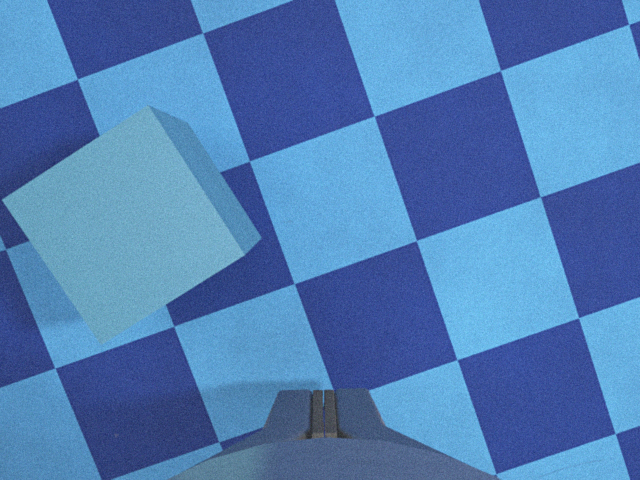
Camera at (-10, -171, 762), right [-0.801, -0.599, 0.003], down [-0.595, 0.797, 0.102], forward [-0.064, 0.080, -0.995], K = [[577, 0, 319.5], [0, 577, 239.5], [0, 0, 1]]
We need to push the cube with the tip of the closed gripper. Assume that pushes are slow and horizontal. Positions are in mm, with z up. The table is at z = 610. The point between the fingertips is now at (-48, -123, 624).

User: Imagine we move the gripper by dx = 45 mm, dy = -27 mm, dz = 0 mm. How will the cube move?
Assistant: It slides, and turns counterclockwise by about 30° (seen from above).

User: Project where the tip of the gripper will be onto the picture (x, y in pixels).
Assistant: (241, 230)

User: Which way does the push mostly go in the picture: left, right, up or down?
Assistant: up

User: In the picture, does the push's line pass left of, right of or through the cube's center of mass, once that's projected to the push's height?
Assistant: Right of it
